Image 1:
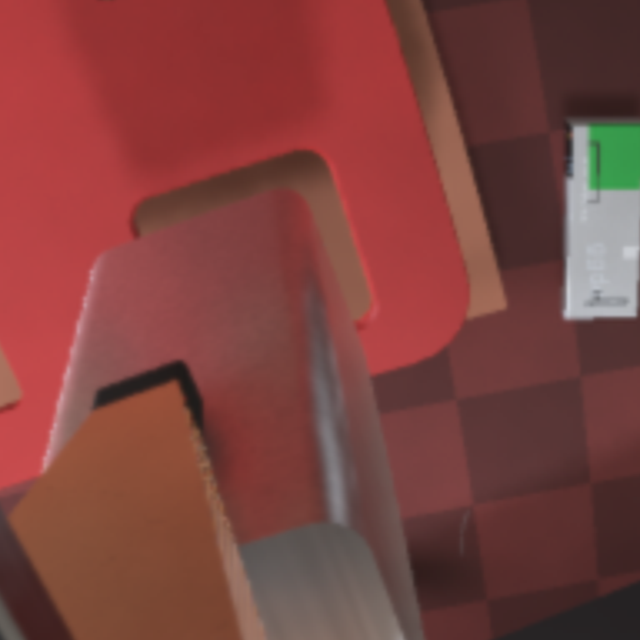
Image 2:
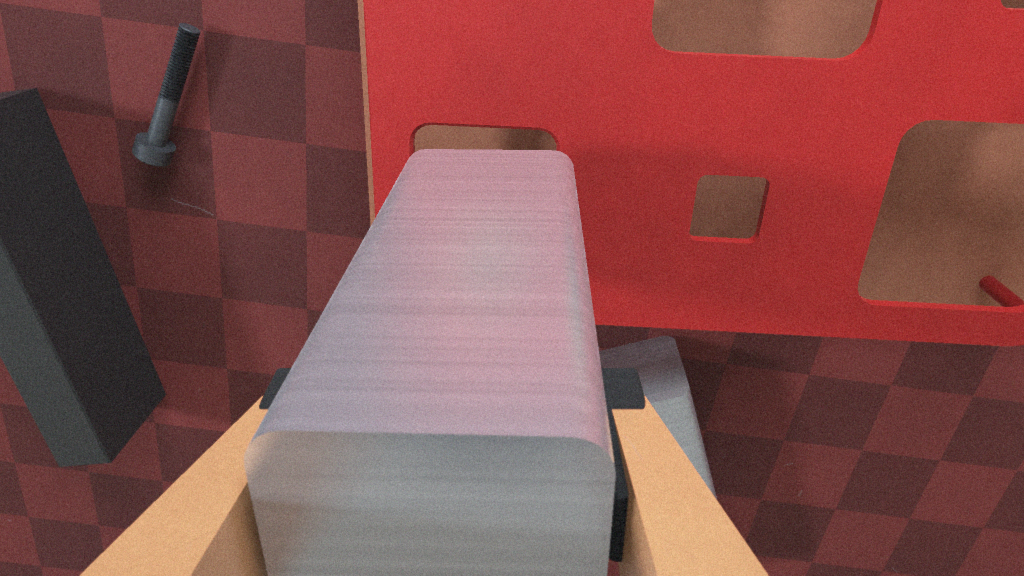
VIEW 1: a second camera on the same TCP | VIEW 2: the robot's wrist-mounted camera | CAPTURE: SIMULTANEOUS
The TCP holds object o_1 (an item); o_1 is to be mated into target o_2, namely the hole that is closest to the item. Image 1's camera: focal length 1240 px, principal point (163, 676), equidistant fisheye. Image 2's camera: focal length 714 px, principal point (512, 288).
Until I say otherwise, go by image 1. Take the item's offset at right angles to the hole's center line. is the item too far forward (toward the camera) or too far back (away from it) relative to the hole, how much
too far forward, 3 mm
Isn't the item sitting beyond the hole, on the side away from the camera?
No
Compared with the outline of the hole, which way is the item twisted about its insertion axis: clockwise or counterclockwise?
It's twisted counterclockwise.
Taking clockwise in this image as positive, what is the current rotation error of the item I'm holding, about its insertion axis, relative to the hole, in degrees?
-2°
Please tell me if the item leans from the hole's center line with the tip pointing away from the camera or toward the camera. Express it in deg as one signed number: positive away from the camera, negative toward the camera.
0
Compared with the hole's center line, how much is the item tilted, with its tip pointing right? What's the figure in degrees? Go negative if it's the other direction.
0
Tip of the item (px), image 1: (231, 316)
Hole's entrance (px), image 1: (256, 264)
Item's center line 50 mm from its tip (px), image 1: (233, 475)
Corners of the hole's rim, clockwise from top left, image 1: (125, 207), (321, 143), (379, 321), (195, 376)
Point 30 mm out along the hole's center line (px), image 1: (260, 331)
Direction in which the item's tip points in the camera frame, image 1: [0.04, -0.65, 0.76]
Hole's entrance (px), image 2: (483, 197)
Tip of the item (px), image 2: (490, 228)
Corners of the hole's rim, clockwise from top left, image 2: (412, 124), (558, 131), (549, 264), (415, 257)
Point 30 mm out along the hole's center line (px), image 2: (473, 243)
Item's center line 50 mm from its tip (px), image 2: (471, 347)
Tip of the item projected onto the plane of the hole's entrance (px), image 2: (498, 185)
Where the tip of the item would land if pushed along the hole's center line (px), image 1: (230, 251)
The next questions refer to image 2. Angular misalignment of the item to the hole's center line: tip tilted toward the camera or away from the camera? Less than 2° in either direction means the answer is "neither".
neither
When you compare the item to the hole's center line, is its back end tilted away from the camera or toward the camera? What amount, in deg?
0°
